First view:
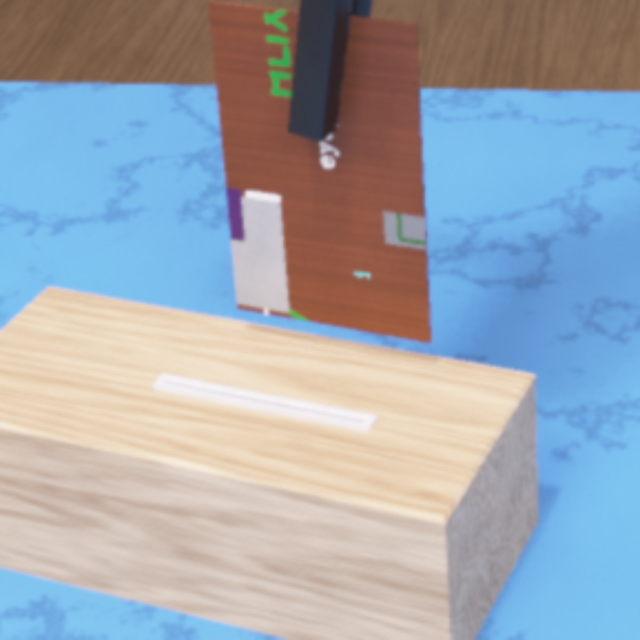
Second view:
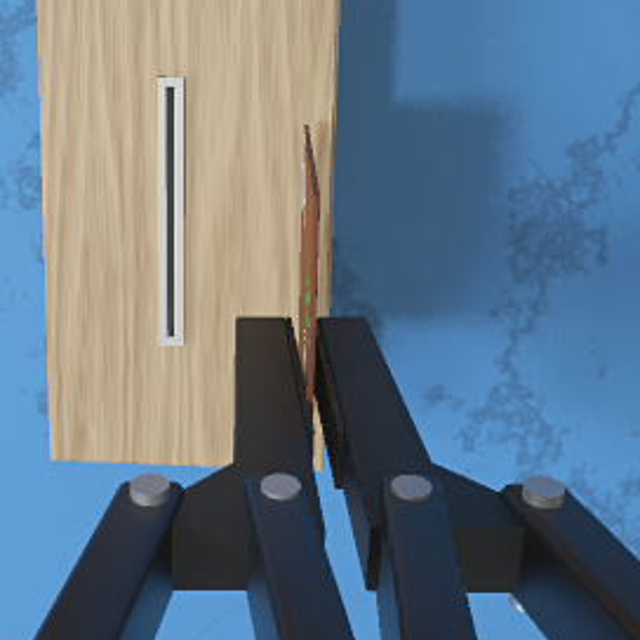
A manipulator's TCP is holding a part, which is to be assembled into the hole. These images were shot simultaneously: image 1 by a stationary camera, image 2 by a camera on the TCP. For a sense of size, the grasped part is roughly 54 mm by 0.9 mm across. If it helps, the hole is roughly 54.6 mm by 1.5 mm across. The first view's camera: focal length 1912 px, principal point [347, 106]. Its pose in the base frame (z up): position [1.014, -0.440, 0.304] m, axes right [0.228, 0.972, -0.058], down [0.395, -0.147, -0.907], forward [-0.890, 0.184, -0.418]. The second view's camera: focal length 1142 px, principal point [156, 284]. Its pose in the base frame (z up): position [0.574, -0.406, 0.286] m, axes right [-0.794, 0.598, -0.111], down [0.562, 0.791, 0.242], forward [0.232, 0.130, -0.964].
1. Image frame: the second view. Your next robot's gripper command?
Move the part 28.3 mm to the left and 6.5 mm toward the top of the picture. Then slide it straight in.
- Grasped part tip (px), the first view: [332, 325]
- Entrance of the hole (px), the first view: [262, 400]
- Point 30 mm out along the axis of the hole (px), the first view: [253, 293]
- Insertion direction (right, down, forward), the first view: [0.06, 0.91, 0.42]
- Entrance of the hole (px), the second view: [170, 215]
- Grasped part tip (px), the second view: [302, 254]
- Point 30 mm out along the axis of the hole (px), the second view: [155, 244]
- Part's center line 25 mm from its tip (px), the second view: [304, 283]
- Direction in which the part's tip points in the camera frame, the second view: [0.11, -0.24, 0.96]
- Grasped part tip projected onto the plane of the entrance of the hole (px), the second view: [302, 248]
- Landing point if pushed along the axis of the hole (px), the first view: [334, 345]
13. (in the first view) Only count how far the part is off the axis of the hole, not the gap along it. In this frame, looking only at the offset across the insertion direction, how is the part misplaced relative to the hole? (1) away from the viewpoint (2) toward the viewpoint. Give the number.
1
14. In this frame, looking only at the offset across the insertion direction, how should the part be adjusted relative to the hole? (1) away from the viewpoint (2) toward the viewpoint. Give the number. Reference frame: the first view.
2
